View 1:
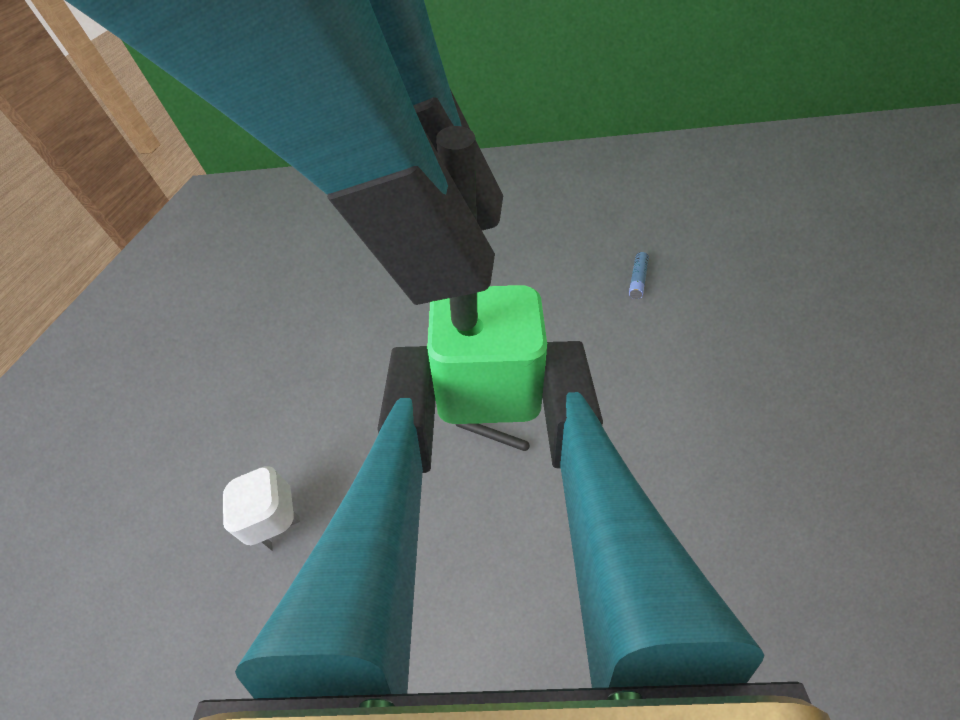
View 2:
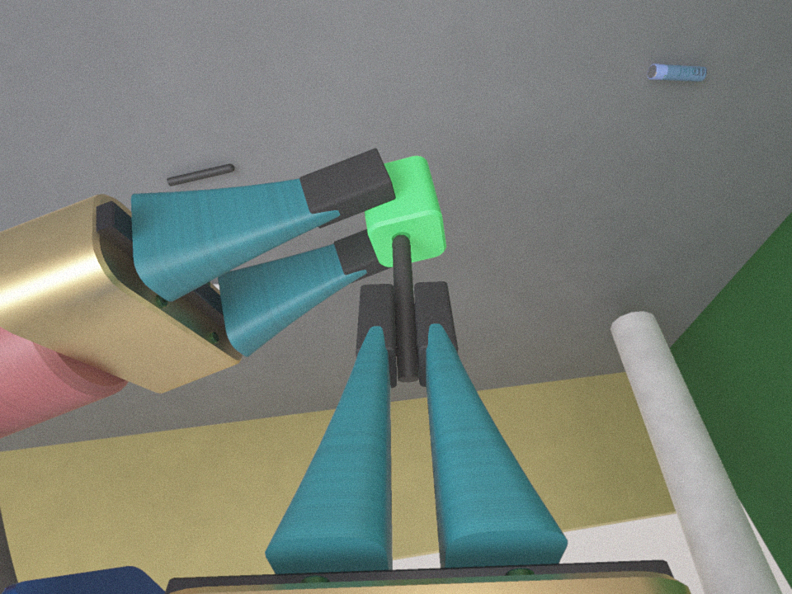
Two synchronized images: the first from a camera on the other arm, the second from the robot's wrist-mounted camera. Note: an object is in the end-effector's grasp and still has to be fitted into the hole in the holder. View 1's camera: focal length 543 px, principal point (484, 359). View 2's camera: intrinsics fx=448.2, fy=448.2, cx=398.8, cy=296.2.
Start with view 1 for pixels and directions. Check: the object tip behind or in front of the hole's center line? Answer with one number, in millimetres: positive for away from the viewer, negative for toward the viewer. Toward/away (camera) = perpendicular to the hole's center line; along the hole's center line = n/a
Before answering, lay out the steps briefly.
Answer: View 1: tip at (464, 325), hole at (469, 326)
View 2: tip at (400, 236), hole at (401, 237)
Let g be the gap along the axis, d the offset away from view 1's camera, and s the offset to the right in view 1
s ≈ -1.3 mm
In view 1 it looks 0.2 mm out along the axis: 0.7 g + 0.71 d = 0.2
In view 2 it looks 0.0 mm across the axis (right is positive): 1.0 d + 0.09 s = 0.0
Solving: g = 0.2 mm, d = 0.1 mm
Answer: 0.1
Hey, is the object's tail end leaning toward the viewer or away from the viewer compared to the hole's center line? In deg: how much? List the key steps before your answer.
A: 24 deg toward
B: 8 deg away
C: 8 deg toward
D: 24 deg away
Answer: If it were straight, the object would be seen about 45° from end-on
It's seen about 37° from end-on
Its tail end leans 45 - 37 = 8° toward the viewer, so its tip points away from the viewer
Answer: C
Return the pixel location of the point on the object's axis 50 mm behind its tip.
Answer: (456, 155)
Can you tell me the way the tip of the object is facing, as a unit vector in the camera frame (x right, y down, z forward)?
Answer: [0.00, 0.56, 0.83]
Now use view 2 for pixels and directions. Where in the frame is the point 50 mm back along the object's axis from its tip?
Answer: (407, 368)
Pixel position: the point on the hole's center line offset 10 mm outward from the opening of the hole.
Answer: (405, 260)
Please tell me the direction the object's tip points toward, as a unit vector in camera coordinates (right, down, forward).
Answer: [-0.04, -0.90, 0.44]
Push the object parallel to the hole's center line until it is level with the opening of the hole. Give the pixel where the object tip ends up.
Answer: (400, 235)
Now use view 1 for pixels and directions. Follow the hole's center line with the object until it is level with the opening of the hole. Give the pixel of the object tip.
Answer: (464, 326)
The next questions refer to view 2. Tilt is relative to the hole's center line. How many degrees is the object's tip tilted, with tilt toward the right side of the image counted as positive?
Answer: 7°
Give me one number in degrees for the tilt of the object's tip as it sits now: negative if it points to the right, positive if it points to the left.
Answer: -7°
